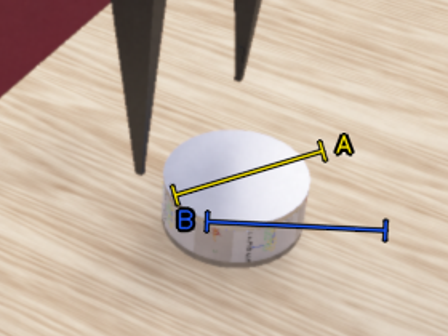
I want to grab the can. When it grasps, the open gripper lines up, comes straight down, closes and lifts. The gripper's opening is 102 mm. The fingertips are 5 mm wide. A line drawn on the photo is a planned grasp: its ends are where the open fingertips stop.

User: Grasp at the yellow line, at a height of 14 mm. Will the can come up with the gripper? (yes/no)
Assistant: no
